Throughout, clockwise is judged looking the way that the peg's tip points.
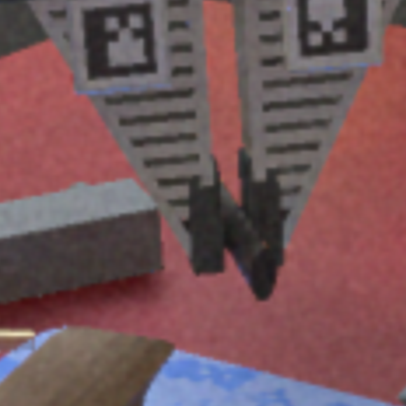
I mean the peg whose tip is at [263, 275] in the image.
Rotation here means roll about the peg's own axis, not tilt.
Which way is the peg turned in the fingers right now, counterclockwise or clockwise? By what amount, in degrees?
Counterclockwise, 7°
